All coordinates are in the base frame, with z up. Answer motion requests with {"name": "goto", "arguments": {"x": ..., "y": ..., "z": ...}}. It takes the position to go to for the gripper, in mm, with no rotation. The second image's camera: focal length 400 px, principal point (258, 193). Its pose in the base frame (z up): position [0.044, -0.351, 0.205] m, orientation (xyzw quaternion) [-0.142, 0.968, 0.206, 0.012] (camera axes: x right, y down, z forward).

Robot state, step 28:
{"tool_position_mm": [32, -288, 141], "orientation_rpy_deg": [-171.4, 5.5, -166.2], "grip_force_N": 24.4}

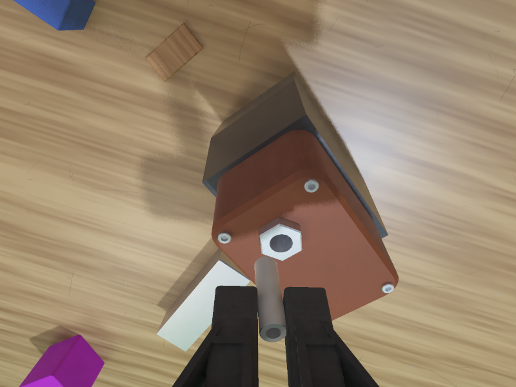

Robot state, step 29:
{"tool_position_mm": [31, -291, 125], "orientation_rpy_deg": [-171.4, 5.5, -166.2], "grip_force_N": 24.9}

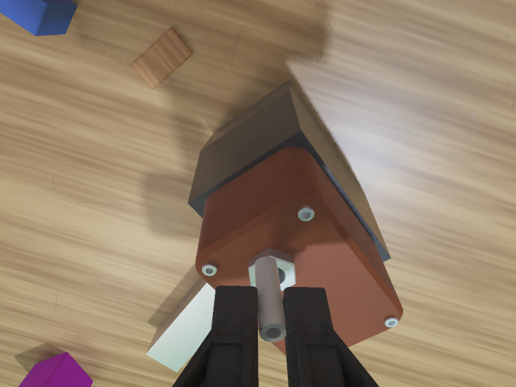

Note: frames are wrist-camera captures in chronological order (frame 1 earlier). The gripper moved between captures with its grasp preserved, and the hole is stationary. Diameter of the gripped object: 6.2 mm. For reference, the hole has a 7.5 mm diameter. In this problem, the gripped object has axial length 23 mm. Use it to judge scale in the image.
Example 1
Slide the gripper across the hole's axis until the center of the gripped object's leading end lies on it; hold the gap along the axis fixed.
{"name": "goto", "arguments": {"x": 27, "y": -285, "z": 124}}

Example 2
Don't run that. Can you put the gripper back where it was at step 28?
{"name": "goto", "arguments": {"x": 32, "y": -288, "z": 141}}
